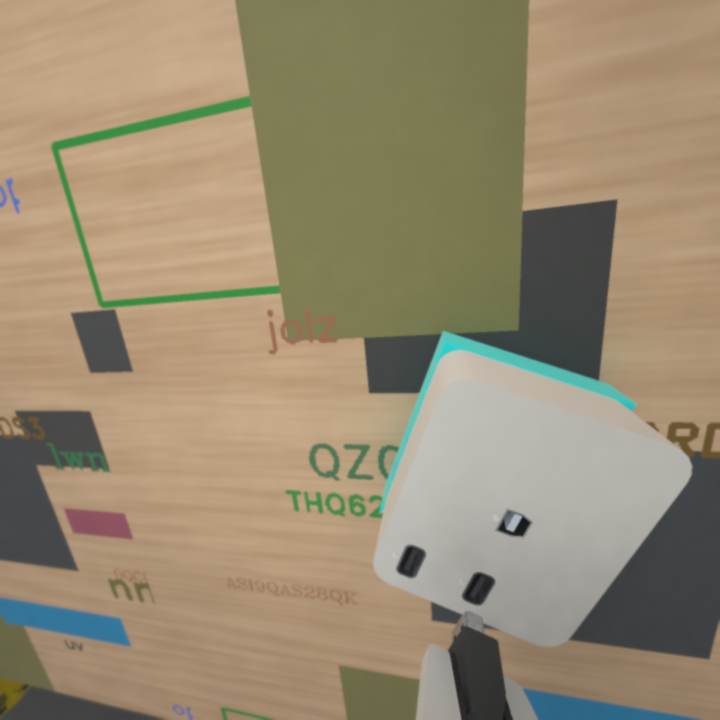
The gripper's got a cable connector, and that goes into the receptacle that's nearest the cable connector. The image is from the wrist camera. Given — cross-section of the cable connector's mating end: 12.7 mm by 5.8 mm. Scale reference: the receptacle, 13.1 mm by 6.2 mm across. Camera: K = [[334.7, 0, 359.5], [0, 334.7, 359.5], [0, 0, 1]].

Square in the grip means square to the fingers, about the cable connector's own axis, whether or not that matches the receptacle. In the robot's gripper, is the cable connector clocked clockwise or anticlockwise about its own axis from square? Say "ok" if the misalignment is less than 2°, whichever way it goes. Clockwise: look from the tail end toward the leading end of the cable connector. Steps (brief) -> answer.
Across its leading end, its midline runs from [457, 621] to [475, 629]
Square in the fingers, that would run from [457, 621] to [475, 629]
So it's rolled about 0°
So: ok

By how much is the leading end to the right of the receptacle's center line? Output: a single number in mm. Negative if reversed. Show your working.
Leading end at [466, 625], receptacle at [478, 589]
Gap along the axis ≈ 12.1 mm
Pushed straight in, it lands at [463, 589]
Its miss has a component of 14.8 px to the left
Scale that way ≈ 3.07 px/mm
Offset = 14.8 / 3.07 = 4.8 mm
So: -4.8

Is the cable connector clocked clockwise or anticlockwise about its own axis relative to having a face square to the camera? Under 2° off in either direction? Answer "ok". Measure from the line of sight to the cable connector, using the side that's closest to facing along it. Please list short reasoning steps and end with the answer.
Across its leading end, its midline runs from [457, 621] to [475, 629]
Square to the camera, that would run from [457, 624] to [476, 626]
So it's rolled about 26° clockwise
So: Clockwise

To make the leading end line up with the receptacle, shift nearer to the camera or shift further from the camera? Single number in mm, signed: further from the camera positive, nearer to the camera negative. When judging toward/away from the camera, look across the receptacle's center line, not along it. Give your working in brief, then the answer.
Leading end at [466, 625], receptacle at [478, 589]
Gap along the axis ≈ 12.1 mm
Pushed straight in, it lands at [463, 589]
Its miss has a component of 1.2 px further from the camera
Scale that way ≈ 2.31 px/mm
Offset = 1.2 / 2.31 = 0.5 mm
So: -0.5

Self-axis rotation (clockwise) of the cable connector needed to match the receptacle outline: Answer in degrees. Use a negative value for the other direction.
-2

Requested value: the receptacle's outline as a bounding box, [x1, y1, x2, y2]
[462, 572, 494, 605]

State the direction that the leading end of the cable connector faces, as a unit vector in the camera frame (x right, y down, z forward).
[0.22, -0.31, 0.93]

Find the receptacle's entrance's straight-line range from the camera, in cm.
14.3 cm
